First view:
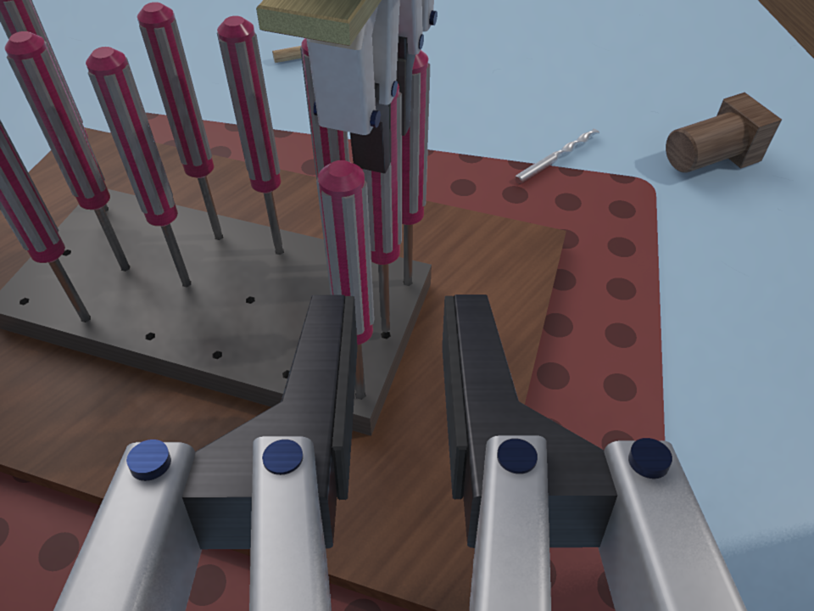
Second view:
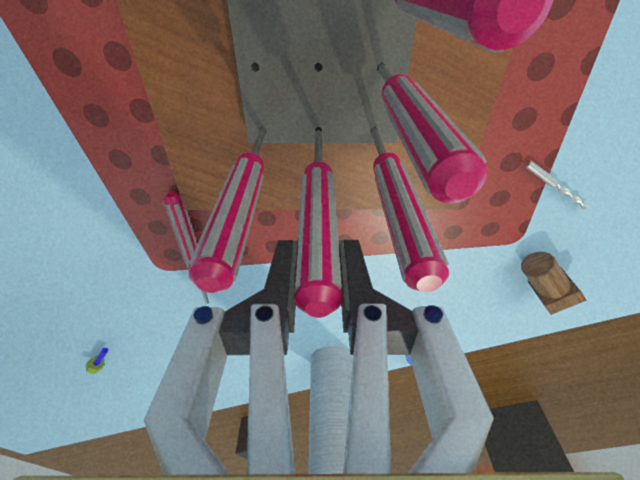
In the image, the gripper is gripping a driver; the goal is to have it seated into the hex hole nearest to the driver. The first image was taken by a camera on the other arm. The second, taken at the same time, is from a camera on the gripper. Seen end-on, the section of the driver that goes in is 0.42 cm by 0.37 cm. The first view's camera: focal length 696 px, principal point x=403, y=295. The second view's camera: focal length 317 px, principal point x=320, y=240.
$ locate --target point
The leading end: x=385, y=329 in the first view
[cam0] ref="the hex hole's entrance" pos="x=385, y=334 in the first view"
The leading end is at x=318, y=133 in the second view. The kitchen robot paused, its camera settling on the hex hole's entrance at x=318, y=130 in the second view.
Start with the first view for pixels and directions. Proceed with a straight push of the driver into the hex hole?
Yes. It's lined up and straight, so slide it straight in.
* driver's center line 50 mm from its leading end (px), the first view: x=382, y=251
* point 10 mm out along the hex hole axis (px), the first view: x=385, y=321
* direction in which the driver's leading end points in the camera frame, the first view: [0.00, 0.64, 0.77]
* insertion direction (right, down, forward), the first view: [0.00, 0.65, 0.76]
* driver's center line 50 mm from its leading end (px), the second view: x=318, y=175
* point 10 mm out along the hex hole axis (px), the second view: x=318, y=137
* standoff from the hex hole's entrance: 0.4 cm
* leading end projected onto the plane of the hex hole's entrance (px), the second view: x=318, y=130
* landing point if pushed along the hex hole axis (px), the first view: x=385, y=334
